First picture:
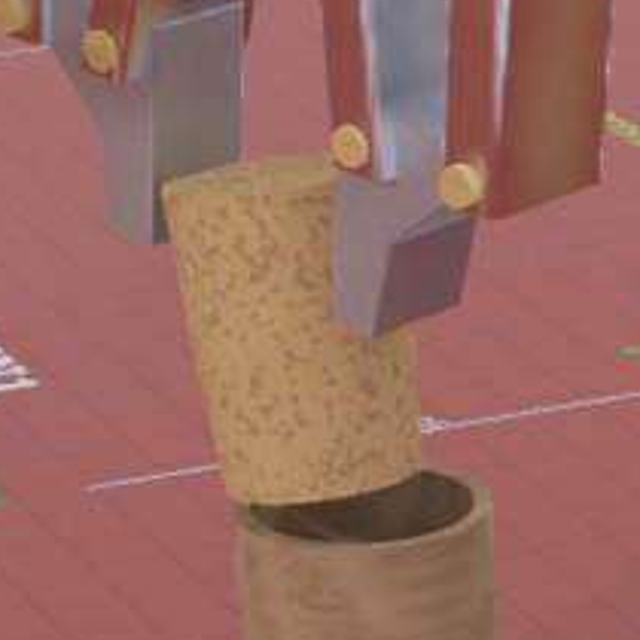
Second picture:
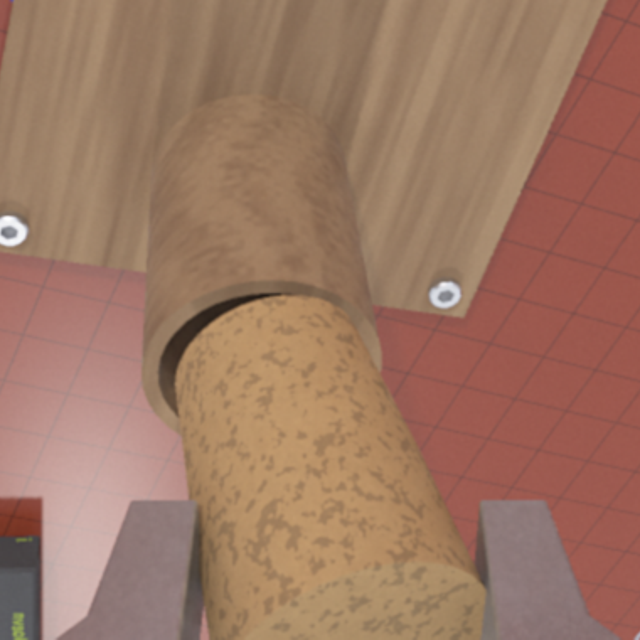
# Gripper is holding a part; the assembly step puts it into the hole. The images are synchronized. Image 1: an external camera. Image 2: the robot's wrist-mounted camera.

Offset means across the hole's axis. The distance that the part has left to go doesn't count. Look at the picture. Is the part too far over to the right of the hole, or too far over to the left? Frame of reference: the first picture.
left
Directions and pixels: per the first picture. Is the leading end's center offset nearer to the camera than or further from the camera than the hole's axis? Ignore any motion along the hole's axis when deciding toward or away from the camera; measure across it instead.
nearer
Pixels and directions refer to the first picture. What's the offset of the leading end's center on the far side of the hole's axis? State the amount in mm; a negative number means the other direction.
-3
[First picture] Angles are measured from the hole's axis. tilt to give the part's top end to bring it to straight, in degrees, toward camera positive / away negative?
+8°
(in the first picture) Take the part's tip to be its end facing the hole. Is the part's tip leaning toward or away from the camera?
It's leaning toward the camera.
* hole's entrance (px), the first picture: (363, 503)
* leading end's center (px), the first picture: (324, 478)
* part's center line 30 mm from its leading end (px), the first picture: (285, 215)
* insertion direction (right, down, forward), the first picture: [-0.02, 0.94, 0.34]
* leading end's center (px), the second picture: (269, 366)
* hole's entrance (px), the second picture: (262, 371)
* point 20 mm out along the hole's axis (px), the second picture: (272, 516)
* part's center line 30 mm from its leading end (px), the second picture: (344, 608)
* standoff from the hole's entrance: 4 mm
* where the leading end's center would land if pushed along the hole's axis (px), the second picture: (267, 338)
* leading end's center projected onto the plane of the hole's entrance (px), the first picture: (326, 515)
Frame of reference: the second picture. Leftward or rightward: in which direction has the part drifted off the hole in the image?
Rightward
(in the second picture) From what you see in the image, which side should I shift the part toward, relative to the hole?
The left
